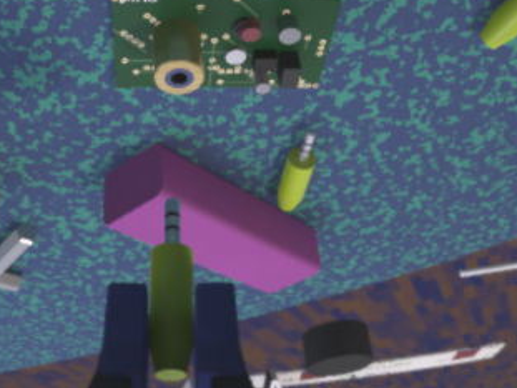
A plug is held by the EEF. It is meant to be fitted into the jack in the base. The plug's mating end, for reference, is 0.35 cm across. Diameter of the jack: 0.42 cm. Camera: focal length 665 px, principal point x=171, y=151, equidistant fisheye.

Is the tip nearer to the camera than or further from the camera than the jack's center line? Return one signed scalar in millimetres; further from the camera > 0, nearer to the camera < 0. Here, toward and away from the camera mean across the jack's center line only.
9.2

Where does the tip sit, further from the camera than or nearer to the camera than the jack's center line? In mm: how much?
Further, 9.2 mm

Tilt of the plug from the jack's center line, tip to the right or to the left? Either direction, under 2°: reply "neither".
Right

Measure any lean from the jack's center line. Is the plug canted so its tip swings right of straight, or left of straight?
Right

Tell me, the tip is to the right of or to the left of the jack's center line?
Left

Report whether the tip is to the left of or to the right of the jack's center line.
Left

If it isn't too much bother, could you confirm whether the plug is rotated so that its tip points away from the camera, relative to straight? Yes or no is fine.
Yes

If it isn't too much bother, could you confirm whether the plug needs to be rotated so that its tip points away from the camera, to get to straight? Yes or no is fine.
No

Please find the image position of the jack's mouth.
x=179, y=78

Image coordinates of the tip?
x=172, y=200

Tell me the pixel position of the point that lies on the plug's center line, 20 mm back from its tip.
x=171, y=277

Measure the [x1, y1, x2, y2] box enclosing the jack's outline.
[170, 72, 187, 84]

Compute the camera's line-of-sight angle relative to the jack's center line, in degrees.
48°

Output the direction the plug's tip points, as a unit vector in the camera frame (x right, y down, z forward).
[0.01, -0.76, 0.65]

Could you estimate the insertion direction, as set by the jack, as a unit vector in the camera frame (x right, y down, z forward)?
[-0.04, -0.81, 0.59]

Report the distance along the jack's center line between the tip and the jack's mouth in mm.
28.7 mm

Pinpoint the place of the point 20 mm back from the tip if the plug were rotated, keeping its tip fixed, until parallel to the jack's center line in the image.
x=176, y=281

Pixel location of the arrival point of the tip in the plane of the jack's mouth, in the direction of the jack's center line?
x=167, y=103
